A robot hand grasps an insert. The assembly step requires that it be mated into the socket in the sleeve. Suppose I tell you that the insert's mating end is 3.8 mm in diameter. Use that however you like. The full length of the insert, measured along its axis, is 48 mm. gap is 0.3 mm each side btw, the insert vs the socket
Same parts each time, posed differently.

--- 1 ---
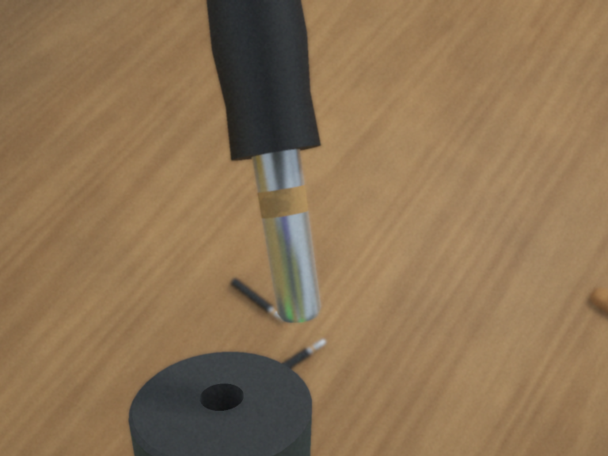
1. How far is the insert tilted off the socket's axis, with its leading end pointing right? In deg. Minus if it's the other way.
8
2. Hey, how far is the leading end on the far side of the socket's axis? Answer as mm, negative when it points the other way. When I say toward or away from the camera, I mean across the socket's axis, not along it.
-2
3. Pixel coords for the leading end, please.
[300, 316]

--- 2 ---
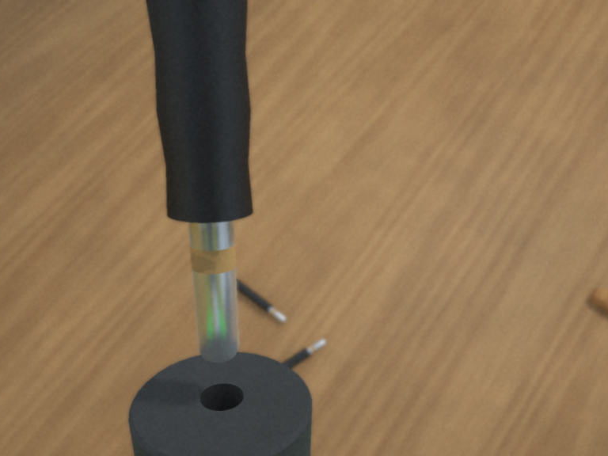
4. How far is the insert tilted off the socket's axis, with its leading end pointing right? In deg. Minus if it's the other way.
0
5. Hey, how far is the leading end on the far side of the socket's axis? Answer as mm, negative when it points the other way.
0
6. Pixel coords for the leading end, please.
[219, 353]

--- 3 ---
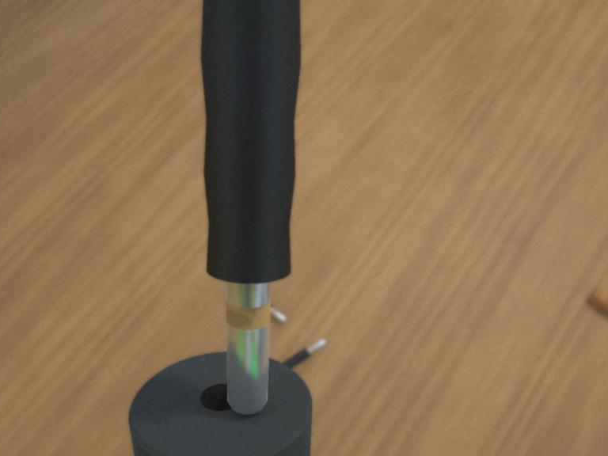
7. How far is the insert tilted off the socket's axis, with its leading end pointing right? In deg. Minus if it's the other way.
-2
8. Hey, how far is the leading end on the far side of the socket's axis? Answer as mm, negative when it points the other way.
-2
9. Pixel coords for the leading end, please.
[247, 403]

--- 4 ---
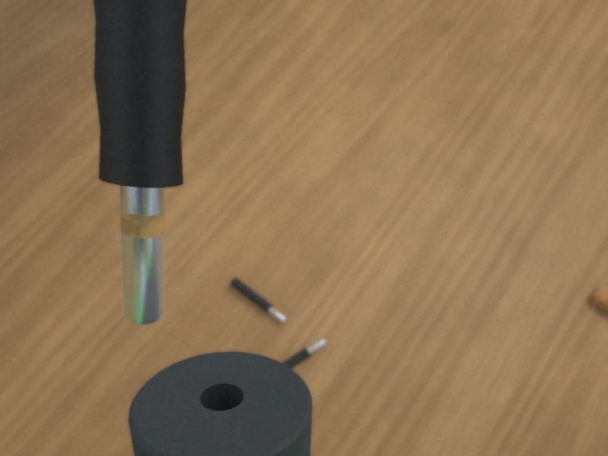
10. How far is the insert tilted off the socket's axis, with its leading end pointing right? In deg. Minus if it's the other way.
-6
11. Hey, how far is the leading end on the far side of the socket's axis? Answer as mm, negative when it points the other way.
5
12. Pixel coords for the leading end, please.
[143, 316]

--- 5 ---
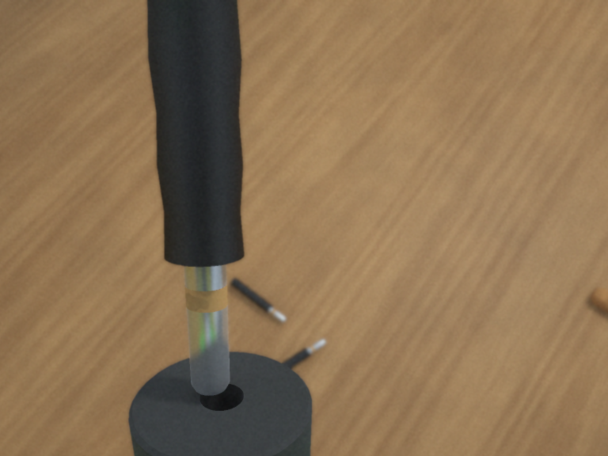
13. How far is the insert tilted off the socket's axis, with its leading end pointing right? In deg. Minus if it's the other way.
-1
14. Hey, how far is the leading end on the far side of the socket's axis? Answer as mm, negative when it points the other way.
1
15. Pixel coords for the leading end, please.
[210, 386]
